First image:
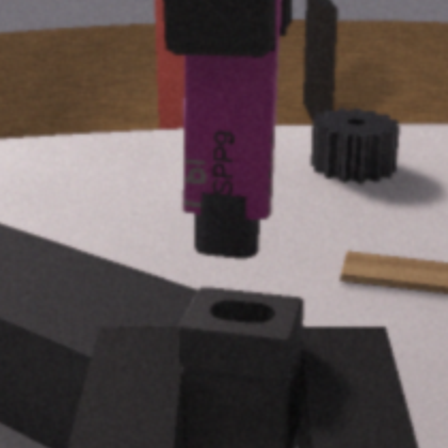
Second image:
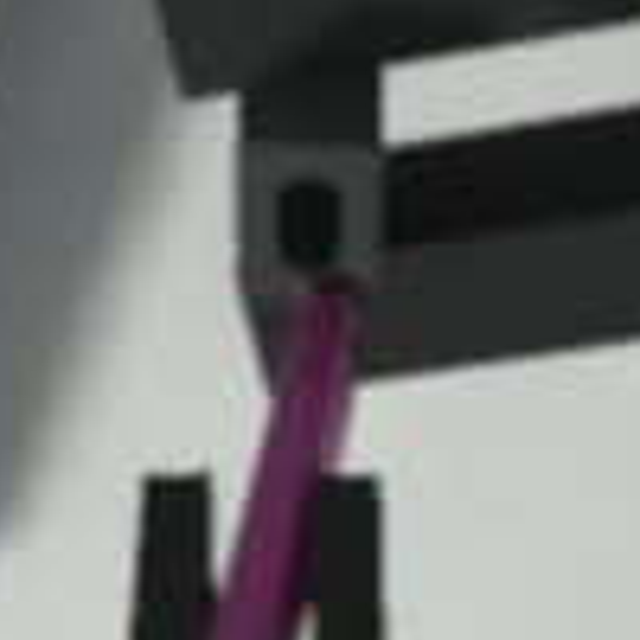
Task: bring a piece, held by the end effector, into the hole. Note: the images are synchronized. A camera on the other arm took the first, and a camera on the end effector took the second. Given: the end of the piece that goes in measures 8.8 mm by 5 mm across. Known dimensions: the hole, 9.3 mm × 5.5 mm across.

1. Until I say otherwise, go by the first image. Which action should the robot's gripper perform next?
Swing the piece's tail end 2° left and 7° to the near side, pivoting on its leading end. Shift the piece 2.0 mm right and 1.9 mm to the far side. Then slide it straight in.
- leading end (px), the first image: (226, 251)
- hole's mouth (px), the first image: (242, 311)
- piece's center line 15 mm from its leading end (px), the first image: (229, 140)
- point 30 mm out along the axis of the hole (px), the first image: (240, 106)
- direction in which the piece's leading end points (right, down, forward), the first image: [-0.04, 0.91, 0.42]
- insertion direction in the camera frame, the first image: [0.00, 0.84, 0.54]
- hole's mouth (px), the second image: (308, 225)
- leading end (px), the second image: (336, 314)
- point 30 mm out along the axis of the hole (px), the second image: (304, 449)
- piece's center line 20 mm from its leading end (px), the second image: (299, 467)
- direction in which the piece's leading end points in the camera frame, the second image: [0.14, -0.58, 0.80]
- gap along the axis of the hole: 10.6 mm
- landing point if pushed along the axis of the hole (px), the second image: (337, 241)
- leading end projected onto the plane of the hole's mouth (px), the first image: (227, 319)
